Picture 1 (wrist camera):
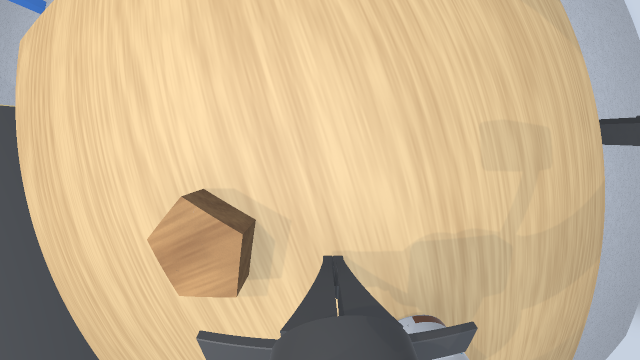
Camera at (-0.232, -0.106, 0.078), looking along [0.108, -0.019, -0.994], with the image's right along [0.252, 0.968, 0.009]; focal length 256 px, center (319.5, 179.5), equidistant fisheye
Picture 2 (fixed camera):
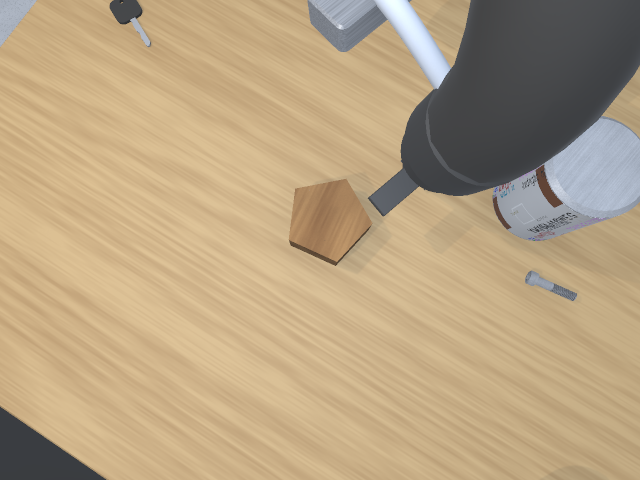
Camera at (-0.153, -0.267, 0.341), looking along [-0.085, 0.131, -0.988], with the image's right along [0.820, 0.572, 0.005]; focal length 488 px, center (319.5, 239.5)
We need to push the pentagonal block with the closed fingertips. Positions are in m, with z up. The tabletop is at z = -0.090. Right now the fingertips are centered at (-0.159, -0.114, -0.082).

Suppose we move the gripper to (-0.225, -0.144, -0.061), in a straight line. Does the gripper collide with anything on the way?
No

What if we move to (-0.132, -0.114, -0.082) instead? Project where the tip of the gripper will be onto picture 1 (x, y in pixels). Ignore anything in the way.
(341, 293)

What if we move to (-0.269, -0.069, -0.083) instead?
(358, 83)

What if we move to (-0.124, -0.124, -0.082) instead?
(331, 304)

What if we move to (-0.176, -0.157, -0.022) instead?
(241, 301)

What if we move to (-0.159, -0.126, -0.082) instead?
(316, 265)
